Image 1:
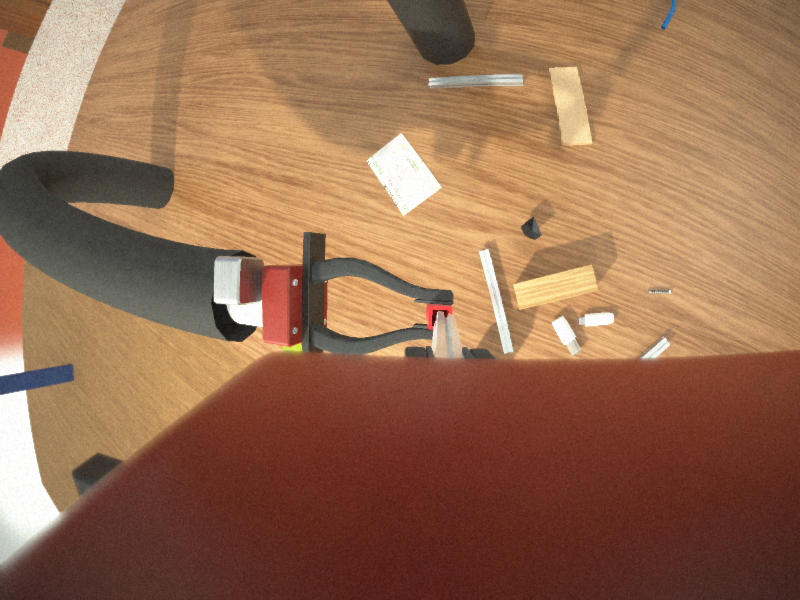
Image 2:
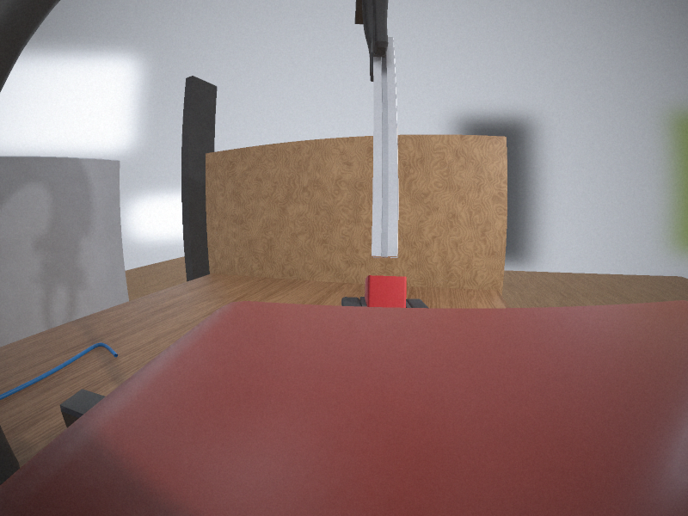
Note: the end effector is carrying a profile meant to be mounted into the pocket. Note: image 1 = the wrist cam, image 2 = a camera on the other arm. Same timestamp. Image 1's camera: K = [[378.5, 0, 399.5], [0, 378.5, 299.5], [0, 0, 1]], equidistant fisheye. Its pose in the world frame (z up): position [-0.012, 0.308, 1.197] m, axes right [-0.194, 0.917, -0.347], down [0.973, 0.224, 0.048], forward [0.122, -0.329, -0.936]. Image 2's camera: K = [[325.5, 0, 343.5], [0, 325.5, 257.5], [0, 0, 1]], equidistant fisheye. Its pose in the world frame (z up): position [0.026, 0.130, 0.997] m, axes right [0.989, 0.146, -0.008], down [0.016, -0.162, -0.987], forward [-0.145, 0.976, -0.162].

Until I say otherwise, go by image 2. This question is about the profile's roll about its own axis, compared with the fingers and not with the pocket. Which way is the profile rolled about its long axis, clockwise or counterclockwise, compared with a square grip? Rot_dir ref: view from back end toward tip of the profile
Clockwise

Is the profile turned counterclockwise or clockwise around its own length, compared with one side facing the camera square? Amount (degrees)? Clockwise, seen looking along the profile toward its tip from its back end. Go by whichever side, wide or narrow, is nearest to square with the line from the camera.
4° clockwise
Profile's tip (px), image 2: (385, 257)
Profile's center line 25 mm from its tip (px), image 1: (444, 328)
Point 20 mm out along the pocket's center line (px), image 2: (385, 228)

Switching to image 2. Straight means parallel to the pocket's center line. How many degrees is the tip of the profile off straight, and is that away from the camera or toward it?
4°, away from the camera

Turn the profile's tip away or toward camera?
toward
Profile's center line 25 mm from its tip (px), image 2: (386, 197)
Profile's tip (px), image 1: (443, 320)
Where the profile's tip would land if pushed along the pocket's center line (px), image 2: (384, 278)
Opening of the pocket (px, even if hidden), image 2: (385, 277)
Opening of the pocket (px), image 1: (440, 318)

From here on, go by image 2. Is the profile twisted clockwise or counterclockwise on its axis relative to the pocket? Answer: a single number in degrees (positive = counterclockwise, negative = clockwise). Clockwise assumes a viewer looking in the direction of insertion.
-12
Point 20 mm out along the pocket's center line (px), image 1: (442, 323)
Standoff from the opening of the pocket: 8.4 mm

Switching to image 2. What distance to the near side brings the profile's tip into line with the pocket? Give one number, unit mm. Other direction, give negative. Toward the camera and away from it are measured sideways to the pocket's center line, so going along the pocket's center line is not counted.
1.6

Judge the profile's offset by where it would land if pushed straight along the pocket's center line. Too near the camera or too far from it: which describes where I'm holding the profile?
Too far from it.
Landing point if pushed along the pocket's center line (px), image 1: (442, 318)

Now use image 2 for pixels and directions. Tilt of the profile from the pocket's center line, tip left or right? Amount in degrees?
0°

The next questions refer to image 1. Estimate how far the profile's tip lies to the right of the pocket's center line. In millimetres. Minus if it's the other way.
1.6

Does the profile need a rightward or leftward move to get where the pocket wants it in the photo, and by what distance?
Leftward, 1.6 mm

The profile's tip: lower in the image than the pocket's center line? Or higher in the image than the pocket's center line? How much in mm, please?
0.1 mm lower
